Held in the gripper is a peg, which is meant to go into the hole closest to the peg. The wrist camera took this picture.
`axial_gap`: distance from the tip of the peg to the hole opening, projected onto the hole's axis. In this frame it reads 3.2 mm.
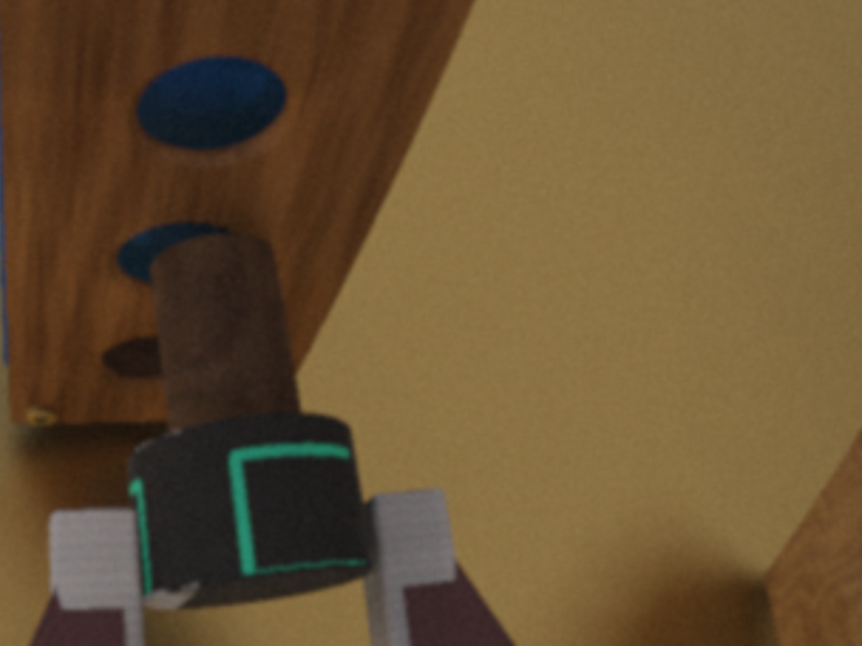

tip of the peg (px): (212, 262)
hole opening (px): (179, 262)
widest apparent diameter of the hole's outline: 126 px
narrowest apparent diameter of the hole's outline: 65 px
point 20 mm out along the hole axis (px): (194, 399)
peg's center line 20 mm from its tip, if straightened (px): (230, 405)
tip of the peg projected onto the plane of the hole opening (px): (209, 241)
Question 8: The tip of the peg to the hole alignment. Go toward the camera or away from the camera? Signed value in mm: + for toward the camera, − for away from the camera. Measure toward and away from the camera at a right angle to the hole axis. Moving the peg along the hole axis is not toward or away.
-4
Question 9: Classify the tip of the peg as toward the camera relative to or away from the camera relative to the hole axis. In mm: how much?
4 mm toward
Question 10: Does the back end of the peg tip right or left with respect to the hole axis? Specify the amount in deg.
1.4° right
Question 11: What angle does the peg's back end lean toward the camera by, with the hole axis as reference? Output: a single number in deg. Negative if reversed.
-5.9
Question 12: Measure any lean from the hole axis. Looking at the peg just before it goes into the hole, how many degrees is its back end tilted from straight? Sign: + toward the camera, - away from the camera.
-5.9°
